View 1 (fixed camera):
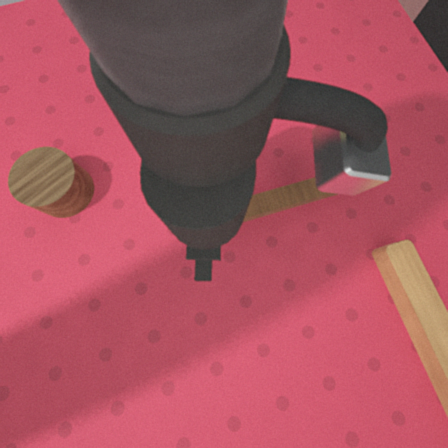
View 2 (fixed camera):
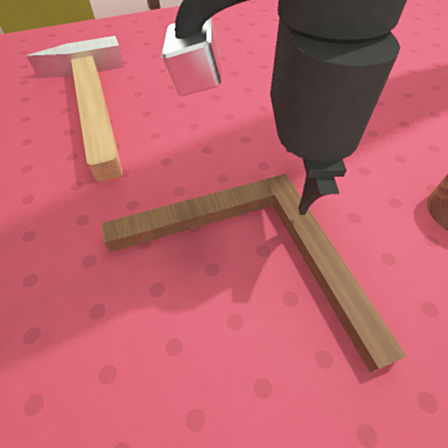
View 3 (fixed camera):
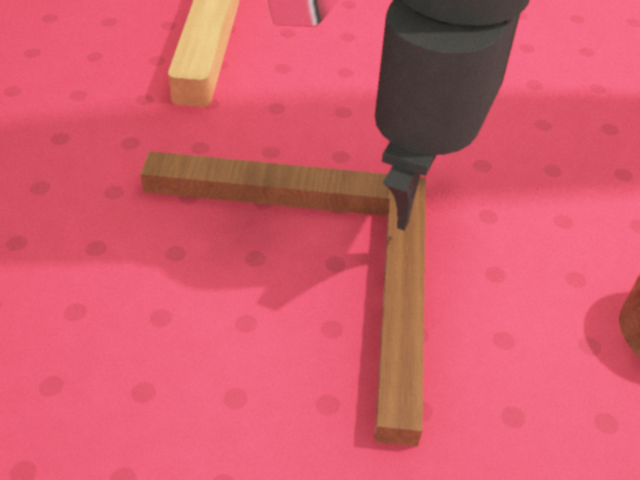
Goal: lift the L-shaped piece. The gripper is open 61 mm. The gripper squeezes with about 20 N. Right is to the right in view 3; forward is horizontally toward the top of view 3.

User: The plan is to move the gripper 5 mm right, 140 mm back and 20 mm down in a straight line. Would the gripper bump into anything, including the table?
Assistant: Yes
